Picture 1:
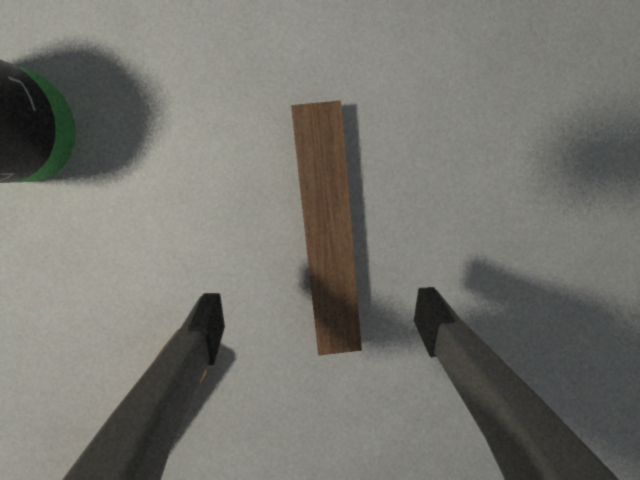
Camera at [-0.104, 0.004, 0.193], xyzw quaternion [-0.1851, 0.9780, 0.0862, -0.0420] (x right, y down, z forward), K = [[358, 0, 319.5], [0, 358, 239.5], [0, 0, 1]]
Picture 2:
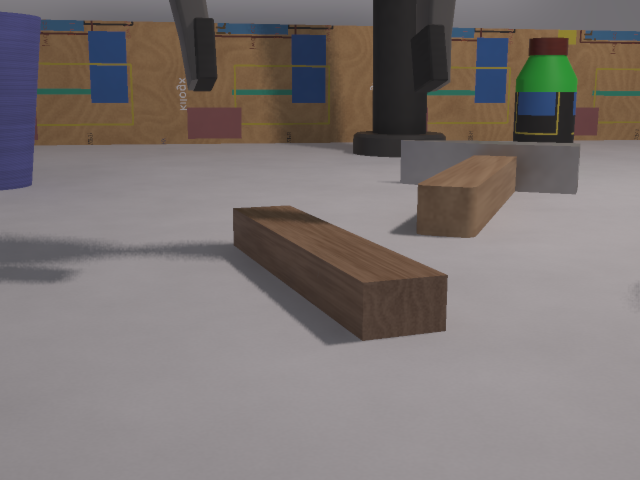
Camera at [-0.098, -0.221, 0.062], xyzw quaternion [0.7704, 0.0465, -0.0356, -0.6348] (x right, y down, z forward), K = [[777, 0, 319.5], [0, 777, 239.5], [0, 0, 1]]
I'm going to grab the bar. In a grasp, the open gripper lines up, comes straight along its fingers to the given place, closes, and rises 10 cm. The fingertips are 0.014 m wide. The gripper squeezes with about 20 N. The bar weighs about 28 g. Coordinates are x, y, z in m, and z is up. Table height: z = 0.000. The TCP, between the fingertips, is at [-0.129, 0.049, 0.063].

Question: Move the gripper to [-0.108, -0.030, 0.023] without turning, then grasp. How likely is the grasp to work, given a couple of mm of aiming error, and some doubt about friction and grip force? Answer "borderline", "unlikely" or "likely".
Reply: unlikely
